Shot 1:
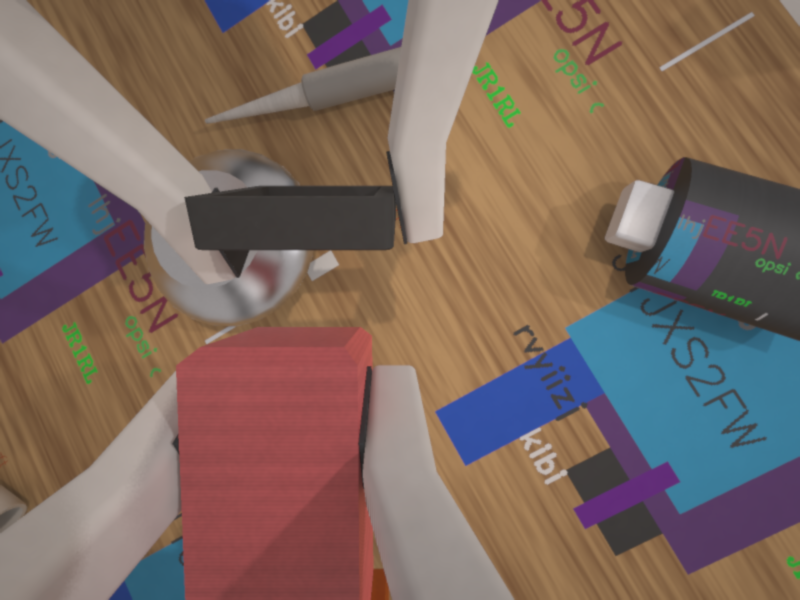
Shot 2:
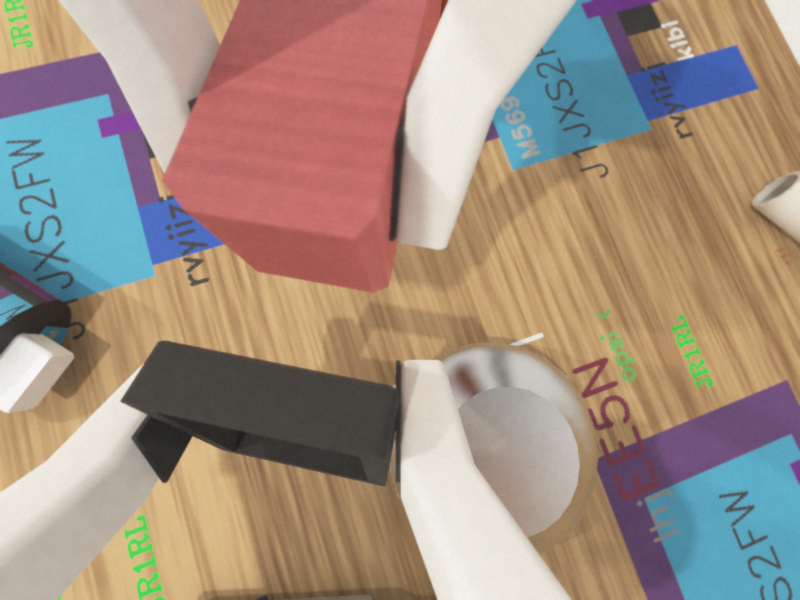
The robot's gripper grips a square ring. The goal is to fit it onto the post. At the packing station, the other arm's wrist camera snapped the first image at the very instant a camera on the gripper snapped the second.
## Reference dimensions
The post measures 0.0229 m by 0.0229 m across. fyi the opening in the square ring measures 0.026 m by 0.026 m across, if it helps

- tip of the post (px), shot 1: (294, 335)
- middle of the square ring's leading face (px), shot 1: (315, 232)
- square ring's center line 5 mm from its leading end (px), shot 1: (313, 207)
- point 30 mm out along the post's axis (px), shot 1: (290, 140)
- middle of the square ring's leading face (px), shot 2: (300, 400)
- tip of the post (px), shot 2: (295, 259)
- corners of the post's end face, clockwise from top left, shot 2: (184, 210), (354, 239), (372, 292), (257, 271)
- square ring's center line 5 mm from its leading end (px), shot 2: (288, 431)
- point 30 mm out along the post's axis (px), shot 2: (221, 510)
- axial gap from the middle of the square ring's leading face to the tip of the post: 18 mm
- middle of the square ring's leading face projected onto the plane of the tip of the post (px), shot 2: (327, 295)
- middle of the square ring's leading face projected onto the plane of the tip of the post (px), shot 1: (316, 321)

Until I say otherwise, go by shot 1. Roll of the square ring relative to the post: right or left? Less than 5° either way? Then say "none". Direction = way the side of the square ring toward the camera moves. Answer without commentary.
none

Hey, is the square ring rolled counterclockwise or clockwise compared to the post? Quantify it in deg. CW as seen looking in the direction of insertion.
0°

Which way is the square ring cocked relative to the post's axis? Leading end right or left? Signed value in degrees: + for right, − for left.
4

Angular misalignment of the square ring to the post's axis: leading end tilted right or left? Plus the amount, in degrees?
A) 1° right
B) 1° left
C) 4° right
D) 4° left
C

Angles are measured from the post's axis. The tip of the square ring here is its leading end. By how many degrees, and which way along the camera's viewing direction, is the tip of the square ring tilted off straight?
17° away from the camera

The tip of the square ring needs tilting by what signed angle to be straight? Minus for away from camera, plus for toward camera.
+17°

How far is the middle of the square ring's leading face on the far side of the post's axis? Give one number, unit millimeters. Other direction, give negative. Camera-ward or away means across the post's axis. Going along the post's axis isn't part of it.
16

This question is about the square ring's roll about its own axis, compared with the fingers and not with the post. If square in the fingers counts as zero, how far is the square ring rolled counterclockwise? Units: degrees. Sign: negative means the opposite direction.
-2

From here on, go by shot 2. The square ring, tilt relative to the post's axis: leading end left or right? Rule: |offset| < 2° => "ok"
right

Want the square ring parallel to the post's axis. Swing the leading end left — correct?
yes
